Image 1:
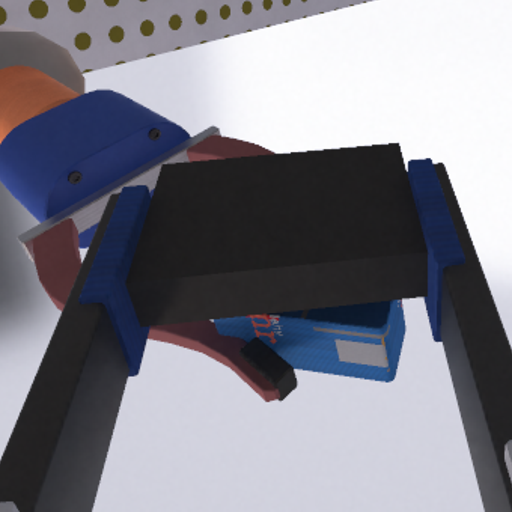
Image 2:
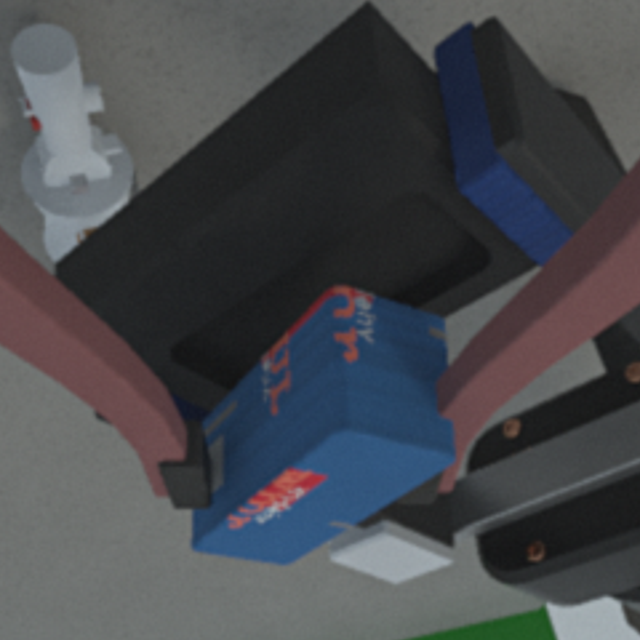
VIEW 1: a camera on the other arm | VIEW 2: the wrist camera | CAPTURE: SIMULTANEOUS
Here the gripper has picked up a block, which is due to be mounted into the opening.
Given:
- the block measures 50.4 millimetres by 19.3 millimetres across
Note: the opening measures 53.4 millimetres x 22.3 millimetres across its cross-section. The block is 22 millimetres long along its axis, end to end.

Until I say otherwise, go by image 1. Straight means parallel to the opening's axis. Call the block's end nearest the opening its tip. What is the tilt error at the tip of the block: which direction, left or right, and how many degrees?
Left, 5°
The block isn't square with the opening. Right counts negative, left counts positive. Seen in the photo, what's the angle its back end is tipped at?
-5°
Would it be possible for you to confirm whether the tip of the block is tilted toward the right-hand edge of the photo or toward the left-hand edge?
It is tilted toward the left-hand edge.
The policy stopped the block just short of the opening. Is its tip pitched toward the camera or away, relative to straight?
Its tip is pitched away from the camera.
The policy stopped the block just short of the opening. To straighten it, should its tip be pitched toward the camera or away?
Its tip should be pitched toward the camera.
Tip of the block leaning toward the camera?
No
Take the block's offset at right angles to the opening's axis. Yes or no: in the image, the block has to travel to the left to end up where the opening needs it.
Yes
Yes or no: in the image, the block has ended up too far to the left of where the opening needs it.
No
